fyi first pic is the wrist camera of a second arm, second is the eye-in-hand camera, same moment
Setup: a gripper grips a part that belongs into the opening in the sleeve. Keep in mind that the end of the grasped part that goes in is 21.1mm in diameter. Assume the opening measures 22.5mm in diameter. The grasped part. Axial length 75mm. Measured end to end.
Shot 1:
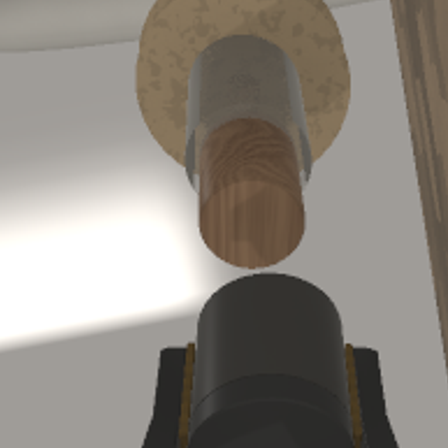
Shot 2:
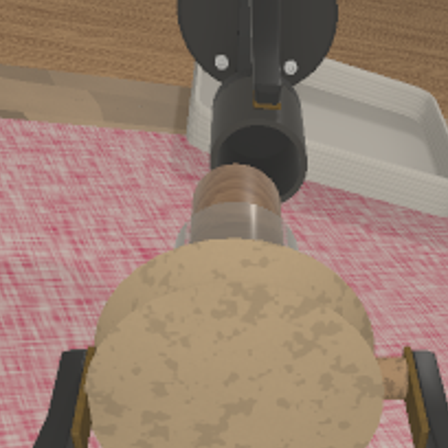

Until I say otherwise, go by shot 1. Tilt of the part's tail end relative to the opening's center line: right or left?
Left

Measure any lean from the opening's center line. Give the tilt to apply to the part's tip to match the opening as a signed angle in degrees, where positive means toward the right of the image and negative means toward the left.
-2°

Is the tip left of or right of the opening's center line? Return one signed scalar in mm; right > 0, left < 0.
-3

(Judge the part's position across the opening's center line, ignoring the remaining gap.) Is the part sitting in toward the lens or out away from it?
in

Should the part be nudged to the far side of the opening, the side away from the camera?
Yes
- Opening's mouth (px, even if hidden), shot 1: [270, 332]
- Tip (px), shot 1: [252, 226]
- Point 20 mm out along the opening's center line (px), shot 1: [269, 268]
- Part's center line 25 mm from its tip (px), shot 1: [248, 163]
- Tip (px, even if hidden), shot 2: [236, 202]
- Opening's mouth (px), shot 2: [258, 165]
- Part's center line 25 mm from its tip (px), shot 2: [236, 258]
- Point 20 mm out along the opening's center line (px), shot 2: [260, 204]
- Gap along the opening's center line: 26 mm
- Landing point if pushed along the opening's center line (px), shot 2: [236, 152]
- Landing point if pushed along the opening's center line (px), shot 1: [251, 306]
